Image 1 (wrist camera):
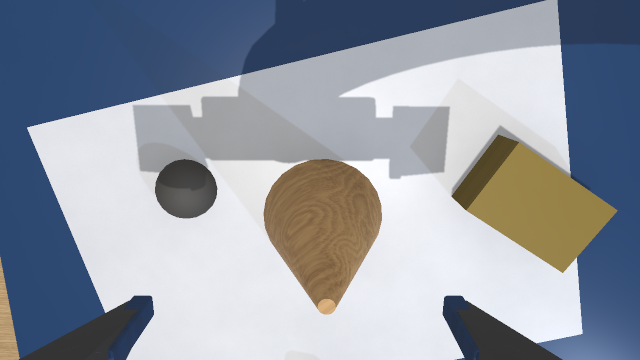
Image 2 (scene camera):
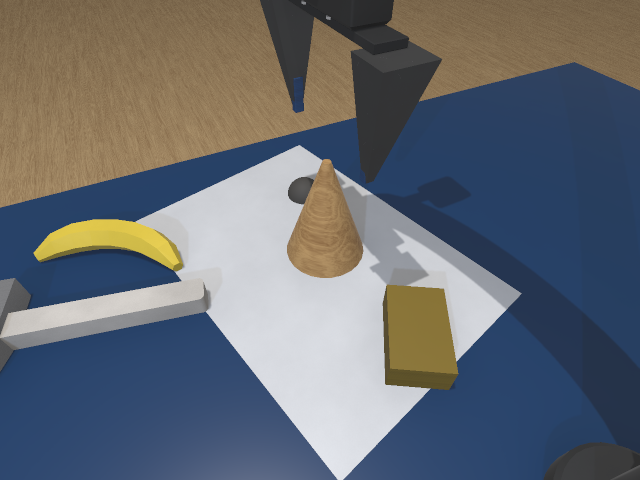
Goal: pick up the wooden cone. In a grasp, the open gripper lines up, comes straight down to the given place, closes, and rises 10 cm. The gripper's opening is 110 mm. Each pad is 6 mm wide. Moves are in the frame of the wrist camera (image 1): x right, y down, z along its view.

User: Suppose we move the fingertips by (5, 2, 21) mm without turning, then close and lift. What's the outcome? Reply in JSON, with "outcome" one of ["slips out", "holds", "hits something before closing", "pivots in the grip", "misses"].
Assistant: {"outcome": "holds"}
